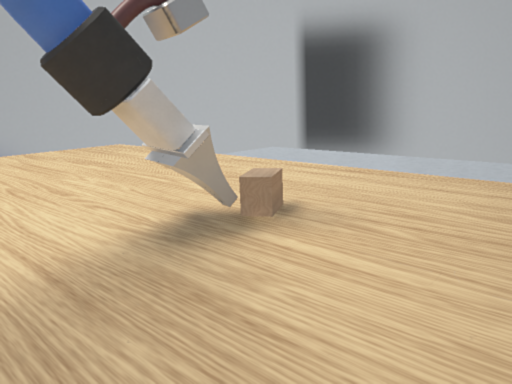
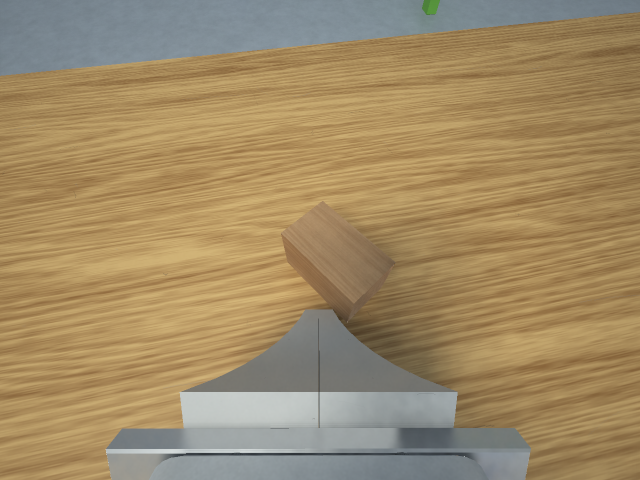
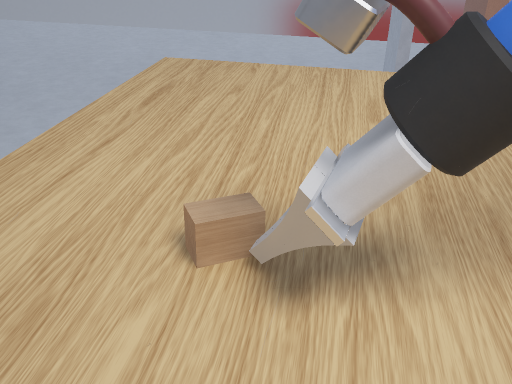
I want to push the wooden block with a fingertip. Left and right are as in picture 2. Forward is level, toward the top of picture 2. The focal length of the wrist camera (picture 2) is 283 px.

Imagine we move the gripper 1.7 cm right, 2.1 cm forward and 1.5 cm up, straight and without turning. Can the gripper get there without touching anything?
No.

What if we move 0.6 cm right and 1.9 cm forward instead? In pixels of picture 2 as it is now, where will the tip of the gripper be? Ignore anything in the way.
[331, 283]
